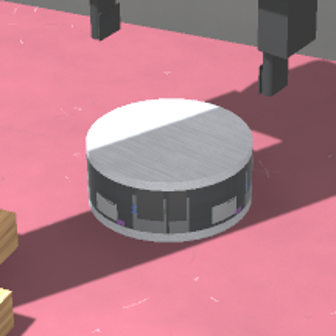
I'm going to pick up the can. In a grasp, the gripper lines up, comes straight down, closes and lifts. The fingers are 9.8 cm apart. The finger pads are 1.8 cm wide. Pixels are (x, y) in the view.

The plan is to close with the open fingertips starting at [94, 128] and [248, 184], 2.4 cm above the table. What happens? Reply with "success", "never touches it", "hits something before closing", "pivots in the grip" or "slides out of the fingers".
success
